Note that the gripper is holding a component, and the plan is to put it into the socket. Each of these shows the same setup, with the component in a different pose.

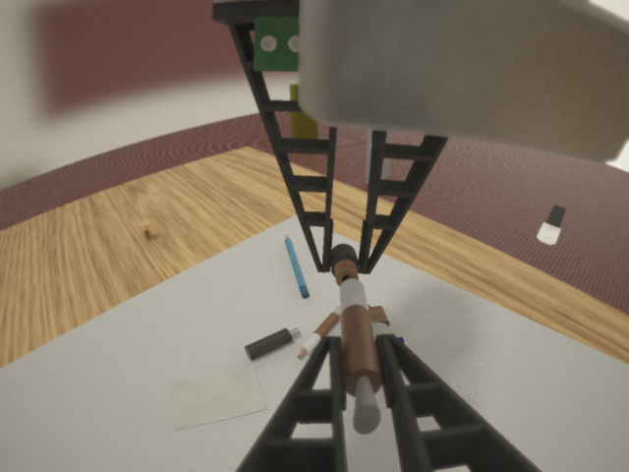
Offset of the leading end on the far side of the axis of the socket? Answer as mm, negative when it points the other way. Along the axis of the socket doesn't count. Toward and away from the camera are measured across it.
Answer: 0.3

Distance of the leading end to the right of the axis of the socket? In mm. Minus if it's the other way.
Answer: 1.2

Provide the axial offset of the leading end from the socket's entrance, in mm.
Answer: 0.2 mm

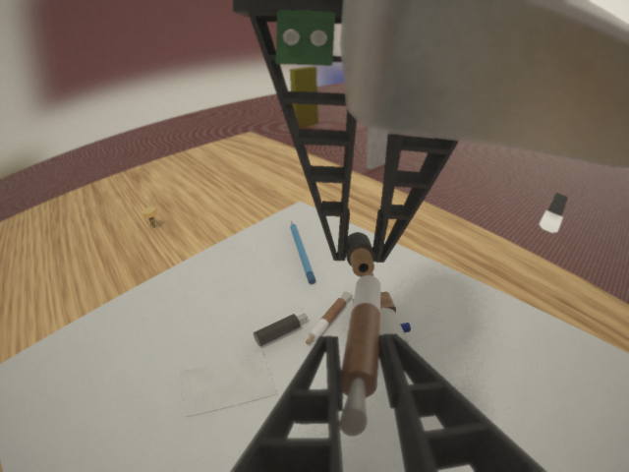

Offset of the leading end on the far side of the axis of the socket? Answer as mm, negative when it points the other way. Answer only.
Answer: 0.9

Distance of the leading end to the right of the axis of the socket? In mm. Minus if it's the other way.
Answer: 1.3

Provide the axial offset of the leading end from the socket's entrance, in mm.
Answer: 5.3 mm

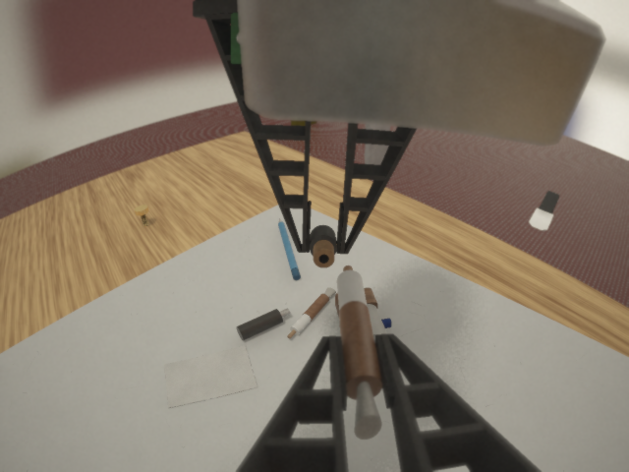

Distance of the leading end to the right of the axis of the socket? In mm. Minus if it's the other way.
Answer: 8.5

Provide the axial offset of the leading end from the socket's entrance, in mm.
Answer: 9.9 mm
